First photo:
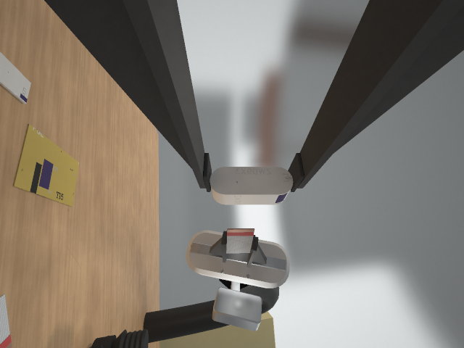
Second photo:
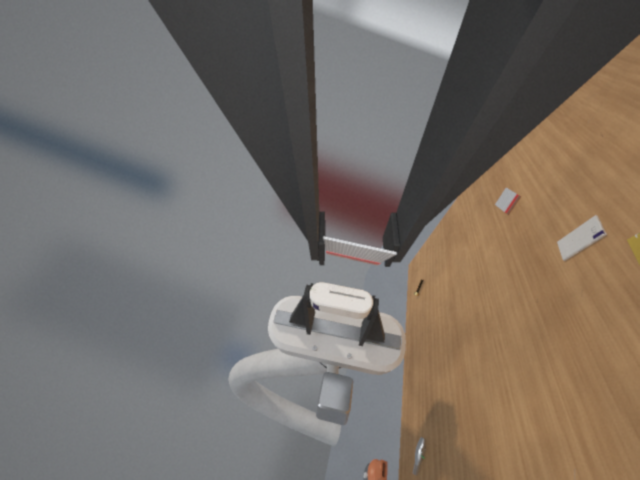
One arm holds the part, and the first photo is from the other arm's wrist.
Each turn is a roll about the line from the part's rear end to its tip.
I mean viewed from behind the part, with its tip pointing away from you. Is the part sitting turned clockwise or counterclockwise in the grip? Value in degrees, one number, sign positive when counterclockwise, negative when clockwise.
-12
